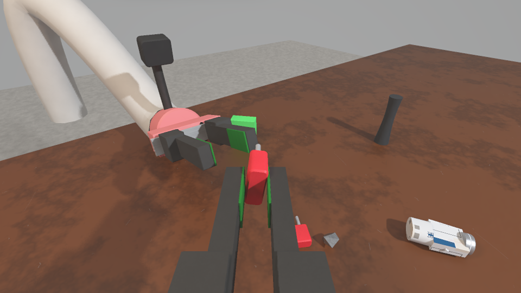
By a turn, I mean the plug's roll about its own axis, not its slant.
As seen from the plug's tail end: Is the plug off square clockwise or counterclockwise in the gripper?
clockwise
